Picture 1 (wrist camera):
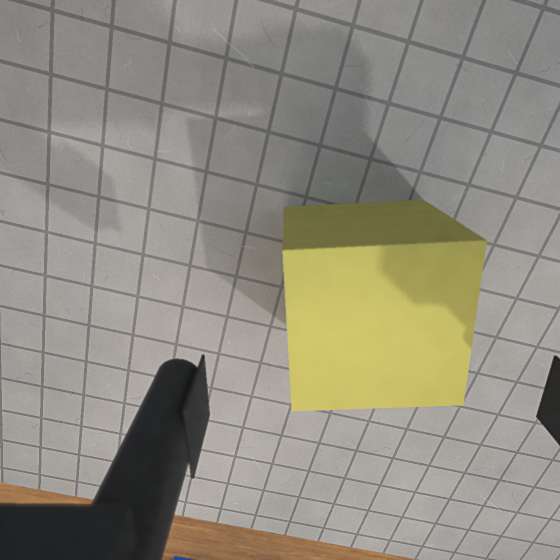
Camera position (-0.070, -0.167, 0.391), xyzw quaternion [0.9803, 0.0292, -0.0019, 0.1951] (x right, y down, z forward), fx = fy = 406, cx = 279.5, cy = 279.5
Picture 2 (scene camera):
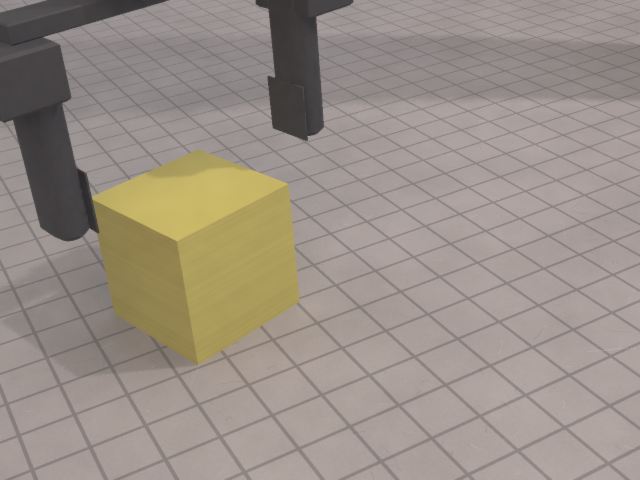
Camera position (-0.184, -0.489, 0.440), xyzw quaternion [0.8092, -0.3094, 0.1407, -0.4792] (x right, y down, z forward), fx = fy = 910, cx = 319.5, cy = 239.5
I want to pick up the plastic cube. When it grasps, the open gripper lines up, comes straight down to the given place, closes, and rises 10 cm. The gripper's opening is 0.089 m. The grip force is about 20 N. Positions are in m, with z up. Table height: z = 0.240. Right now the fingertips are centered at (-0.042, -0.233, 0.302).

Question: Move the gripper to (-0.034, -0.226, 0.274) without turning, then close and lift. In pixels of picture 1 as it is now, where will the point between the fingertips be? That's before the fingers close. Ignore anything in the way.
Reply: (387, 316)

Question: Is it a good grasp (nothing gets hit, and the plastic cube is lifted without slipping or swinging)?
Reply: Yes.
